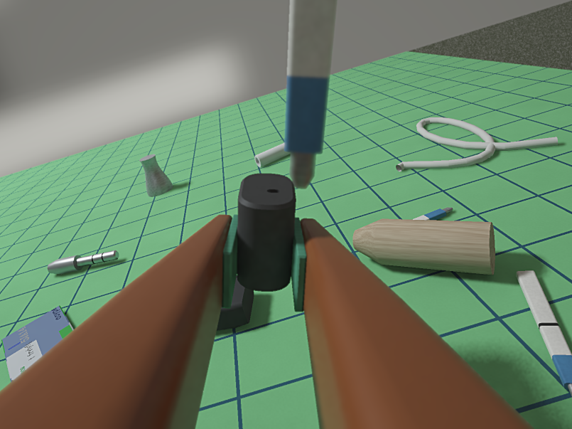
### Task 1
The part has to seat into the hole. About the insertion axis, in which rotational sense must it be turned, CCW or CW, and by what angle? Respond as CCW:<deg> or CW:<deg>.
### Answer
CCW:8.4
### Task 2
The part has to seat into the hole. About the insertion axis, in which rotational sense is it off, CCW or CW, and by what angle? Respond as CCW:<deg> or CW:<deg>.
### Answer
CW:8.4
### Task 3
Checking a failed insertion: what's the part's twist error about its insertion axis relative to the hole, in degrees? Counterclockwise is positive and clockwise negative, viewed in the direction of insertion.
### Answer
-8.4°
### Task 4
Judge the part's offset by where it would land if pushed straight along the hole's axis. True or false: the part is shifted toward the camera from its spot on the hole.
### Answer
True
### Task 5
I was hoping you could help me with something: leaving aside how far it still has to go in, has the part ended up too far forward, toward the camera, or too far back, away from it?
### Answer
forward
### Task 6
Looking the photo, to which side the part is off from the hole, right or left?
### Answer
Right
